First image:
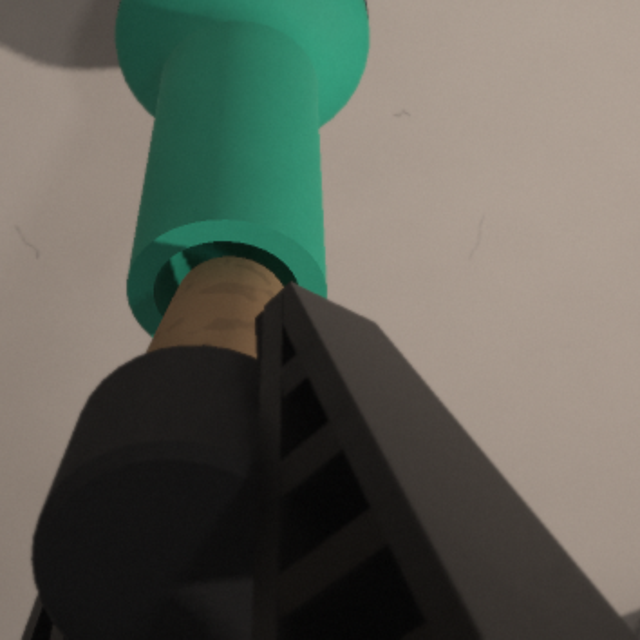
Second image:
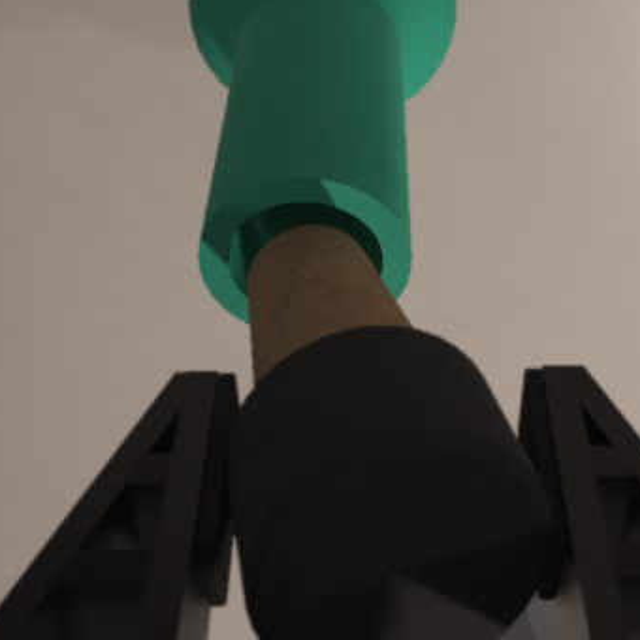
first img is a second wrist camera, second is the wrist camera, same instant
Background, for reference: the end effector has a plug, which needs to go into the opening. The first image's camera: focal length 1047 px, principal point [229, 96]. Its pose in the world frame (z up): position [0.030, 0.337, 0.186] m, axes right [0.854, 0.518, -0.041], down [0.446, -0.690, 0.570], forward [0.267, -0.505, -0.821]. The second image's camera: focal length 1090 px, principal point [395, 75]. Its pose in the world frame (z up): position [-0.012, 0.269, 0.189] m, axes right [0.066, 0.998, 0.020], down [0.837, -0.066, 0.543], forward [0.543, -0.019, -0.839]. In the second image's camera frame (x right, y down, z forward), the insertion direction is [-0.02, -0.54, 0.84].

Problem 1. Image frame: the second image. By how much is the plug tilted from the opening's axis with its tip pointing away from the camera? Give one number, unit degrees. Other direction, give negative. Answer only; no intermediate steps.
+14.3
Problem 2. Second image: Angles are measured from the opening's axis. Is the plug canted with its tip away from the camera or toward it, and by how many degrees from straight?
Tip away from the camera, 14.3°
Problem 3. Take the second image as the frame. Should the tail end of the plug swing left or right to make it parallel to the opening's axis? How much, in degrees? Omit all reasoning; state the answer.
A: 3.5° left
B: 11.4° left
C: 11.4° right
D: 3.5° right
B
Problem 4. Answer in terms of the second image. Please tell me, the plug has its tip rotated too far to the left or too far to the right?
Too far to the left.
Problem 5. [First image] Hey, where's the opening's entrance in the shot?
[226, 295]
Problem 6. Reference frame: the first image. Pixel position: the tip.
[231, 309]
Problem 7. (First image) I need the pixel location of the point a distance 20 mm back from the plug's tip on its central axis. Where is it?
[214, 402]
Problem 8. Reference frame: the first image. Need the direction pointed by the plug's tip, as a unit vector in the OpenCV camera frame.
[0.10, -0.29, 0.95]
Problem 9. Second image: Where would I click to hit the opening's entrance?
[305, 262]
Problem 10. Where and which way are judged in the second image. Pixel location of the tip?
[308, 280]
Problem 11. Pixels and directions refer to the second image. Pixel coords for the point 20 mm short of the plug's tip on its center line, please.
[342, 381]
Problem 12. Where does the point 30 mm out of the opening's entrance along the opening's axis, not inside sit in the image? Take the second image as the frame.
[289, 481]
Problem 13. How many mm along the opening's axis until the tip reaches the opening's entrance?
2.4 mm
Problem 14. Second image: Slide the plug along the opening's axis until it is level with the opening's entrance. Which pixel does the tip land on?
[309, 266]
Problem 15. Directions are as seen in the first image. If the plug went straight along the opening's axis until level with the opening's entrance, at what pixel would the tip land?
[232, 295]
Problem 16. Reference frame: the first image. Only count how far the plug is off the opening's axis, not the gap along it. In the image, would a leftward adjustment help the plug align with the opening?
Yes
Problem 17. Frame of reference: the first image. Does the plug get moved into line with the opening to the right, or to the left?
left
